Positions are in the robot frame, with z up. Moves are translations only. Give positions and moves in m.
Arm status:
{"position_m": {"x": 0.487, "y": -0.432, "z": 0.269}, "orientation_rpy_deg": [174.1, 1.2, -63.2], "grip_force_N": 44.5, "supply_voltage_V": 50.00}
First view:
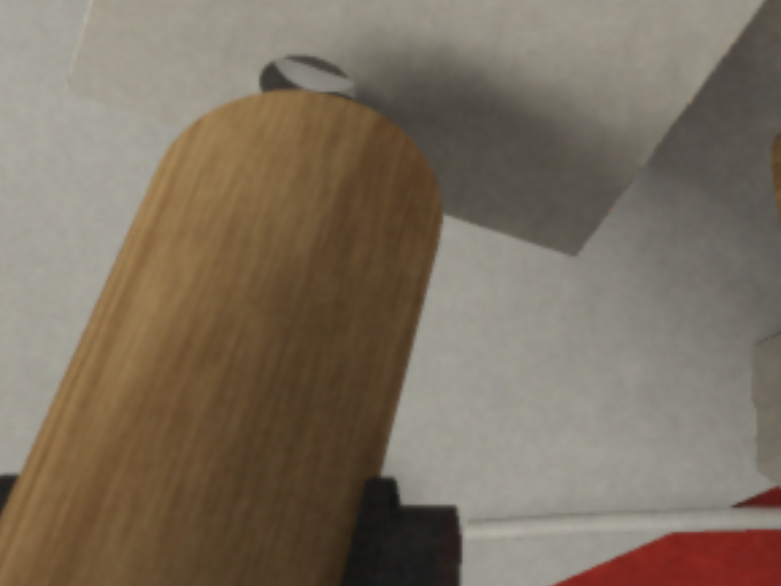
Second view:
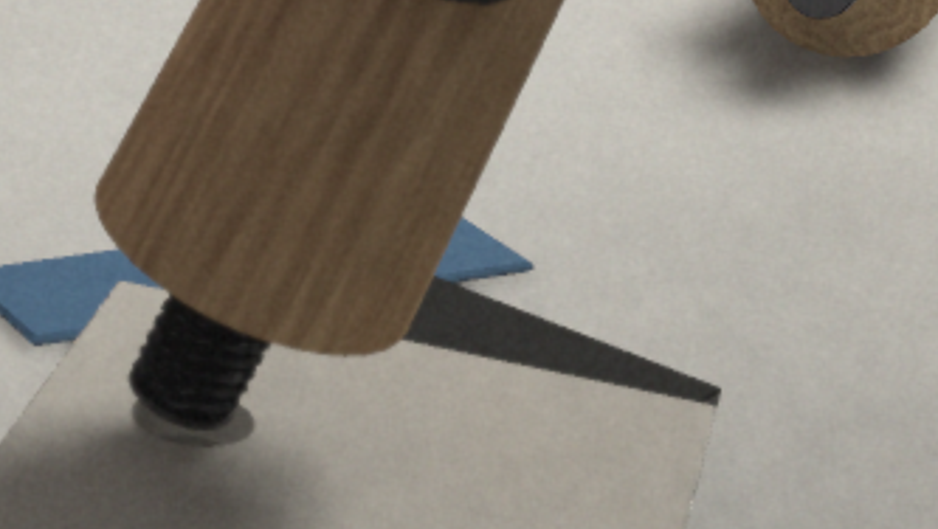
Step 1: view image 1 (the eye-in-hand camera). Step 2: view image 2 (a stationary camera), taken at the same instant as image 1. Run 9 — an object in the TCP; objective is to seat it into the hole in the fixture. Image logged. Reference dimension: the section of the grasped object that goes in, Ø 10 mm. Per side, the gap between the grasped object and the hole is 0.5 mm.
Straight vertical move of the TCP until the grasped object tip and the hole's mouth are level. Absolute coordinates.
{"x": 0.487, "y": -0.432, "z": 0.266}
